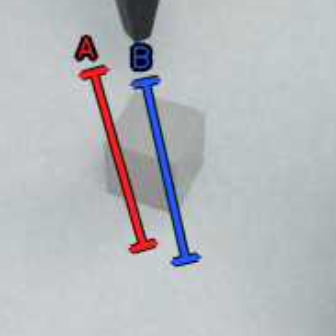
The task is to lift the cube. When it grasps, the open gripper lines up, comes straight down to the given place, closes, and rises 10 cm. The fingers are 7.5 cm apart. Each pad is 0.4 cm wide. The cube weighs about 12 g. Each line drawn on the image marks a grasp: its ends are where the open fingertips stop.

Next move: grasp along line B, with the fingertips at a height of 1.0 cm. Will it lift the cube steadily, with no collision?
Yes
